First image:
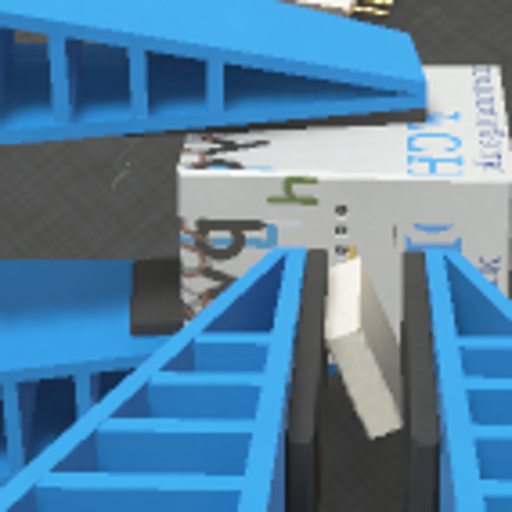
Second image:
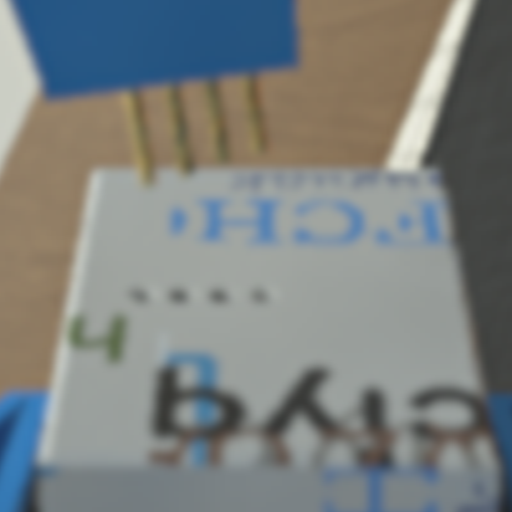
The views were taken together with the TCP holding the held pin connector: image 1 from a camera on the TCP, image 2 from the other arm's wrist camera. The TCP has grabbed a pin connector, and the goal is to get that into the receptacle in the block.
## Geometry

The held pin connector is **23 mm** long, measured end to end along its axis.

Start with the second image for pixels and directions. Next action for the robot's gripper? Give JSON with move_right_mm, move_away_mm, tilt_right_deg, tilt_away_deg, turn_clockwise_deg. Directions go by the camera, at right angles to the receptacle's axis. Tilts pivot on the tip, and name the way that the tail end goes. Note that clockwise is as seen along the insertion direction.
{"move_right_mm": -0.2, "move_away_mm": -3.0, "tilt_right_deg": 8, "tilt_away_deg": -2, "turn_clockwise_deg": 23}

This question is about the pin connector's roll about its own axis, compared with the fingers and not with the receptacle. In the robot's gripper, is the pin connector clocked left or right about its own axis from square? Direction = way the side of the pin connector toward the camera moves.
Right

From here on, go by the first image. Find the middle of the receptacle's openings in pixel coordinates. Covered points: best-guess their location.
[341, 241]

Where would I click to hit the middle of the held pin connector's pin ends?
[365, 279]

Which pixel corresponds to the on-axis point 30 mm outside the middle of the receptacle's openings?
[326, 411]

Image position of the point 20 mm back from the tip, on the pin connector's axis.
[364, 369]

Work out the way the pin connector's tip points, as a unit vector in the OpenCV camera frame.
[0.02, -0.23, 0.97]

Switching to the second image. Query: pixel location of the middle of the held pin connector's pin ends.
[205, 167]

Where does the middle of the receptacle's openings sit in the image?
[202, 295]

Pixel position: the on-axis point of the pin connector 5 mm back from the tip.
[192, 94]

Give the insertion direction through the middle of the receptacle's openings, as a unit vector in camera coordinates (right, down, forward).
[0.01, 0.94, 0.34]

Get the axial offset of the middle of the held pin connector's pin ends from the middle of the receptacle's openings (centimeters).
0.75 cm

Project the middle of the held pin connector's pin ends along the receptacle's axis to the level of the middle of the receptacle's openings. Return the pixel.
[206, 272]

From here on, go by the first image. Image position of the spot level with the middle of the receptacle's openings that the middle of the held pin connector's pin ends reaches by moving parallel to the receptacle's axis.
[367, 243]

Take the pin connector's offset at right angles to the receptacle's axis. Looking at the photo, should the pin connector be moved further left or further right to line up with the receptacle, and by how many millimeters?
Further left, 3.0 mm
